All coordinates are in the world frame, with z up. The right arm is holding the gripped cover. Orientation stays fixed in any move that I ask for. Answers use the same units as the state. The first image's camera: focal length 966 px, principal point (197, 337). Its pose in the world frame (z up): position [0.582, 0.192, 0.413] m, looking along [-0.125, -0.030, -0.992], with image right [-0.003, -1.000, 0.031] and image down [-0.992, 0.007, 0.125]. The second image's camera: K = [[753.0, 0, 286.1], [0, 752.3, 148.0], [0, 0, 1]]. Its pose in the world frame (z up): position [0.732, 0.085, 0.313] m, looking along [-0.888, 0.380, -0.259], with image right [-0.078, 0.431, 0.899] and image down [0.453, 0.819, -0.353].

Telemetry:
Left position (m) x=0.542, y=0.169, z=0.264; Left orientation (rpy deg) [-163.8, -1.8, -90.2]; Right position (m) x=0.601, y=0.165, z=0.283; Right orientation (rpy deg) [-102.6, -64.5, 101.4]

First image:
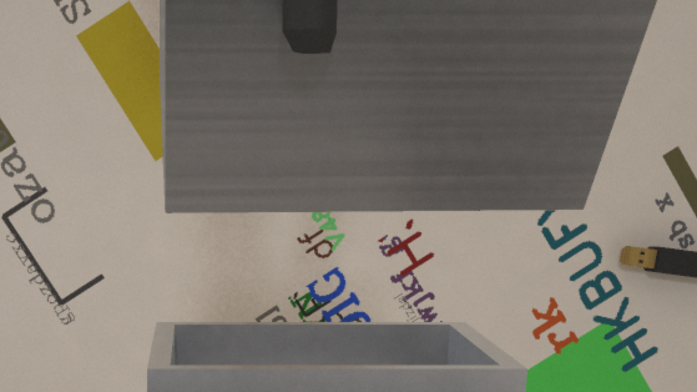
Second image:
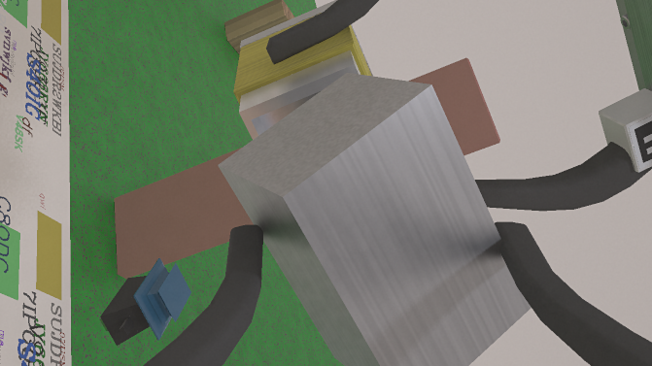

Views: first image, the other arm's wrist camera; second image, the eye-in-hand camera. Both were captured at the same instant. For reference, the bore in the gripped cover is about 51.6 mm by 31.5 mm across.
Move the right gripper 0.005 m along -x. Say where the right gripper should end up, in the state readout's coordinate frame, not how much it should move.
x=0.596, y=0.165, z=0.283
